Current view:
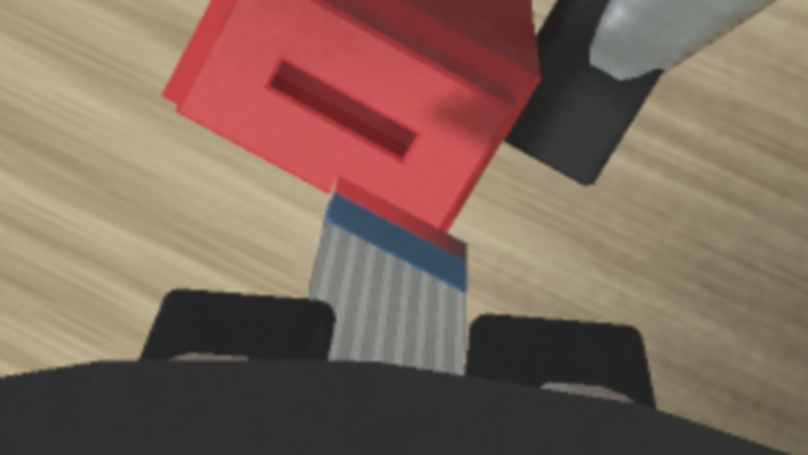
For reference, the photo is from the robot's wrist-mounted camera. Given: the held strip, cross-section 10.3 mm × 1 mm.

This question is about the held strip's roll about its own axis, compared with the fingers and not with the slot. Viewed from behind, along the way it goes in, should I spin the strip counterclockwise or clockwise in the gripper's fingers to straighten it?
counterclockwise
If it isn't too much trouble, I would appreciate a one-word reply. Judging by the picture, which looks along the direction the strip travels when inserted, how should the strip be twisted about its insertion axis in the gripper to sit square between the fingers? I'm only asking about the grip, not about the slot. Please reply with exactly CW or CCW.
CCW
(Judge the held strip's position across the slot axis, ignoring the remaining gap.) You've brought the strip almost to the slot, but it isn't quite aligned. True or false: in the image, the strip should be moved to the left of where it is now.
True
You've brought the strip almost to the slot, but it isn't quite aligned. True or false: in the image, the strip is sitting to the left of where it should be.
False
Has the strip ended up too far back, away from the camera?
Yes
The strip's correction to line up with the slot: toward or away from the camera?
Toward
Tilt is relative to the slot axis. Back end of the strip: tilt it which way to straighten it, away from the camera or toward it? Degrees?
Away from the camera, 1.5°
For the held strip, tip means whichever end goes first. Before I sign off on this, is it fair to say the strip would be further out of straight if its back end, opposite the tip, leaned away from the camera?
No
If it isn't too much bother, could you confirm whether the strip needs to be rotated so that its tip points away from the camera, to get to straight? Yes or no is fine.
No
